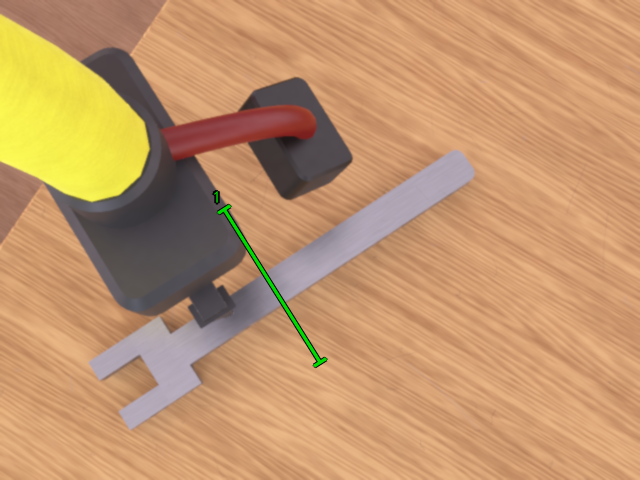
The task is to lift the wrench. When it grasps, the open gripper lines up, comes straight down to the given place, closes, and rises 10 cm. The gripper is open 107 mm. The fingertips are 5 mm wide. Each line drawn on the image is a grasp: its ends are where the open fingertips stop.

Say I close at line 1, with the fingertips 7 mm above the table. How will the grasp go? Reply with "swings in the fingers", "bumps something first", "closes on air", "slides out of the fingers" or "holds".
holds

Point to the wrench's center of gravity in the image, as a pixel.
[275, 288]
